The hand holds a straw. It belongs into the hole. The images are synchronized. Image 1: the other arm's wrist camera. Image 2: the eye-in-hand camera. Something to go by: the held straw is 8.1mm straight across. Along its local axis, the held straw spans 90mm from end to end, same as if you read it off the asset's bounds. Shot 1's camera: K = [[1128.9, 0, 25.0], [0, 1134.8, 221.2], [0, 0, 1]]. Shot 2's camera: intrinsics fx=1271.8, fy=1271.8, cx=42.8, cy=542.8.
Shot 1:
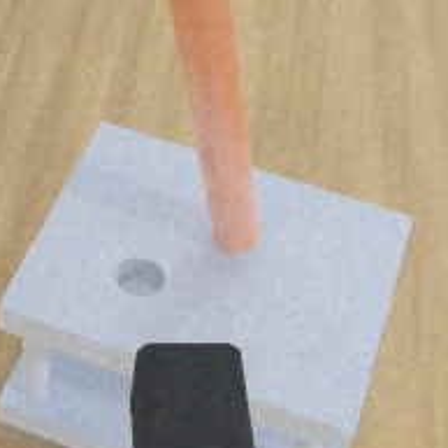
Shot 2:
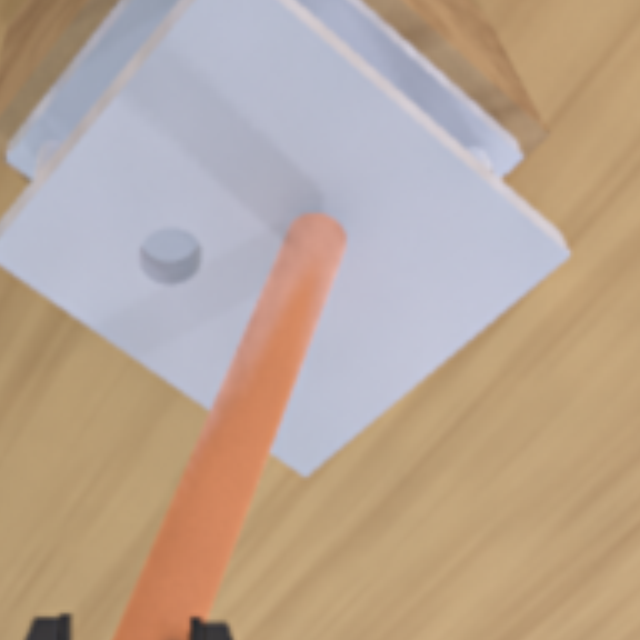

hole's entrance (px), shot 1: (139, 276)
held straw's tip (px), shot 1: (235, 233)
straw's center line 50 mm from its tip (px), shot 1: (209, 65)
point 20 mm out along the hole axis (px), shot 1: (152, 199)
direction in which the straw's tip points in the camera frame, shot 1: [0.23, 0.48, 0.84]
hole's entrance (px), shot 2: (170, 256)
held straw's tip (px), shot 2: (316, 239)
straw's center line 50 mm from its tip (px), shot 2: (213, 497)
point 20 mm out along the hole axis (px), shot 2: (171, 335)
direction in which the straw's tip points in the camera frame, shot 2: [0.36, -0.71, 0.60]
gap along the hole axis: 0.18 cm
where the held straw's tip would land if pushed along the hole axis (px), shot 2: (315, 232)
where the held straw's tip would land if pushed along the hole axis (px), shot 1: (234, 239)
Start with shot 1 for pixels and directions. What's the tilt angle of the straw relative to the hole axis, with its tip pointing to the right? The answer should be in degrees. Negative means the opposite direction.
11
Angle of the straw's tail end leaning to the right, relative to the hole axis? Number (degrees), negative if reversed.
-11
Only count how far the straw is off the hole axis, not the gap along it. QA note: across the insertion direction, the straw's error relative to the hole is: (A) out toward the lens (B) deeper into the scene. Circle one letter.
B
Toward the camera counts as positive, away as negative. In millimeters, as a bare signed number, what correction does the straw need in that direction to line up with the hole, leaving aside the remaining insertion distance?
12.9
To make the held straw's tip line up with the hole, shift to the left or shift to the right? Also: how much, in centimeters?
left, 1.49 cm
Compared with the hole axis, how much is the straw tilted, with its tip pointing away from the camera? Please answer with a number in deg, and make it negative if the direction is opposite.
15
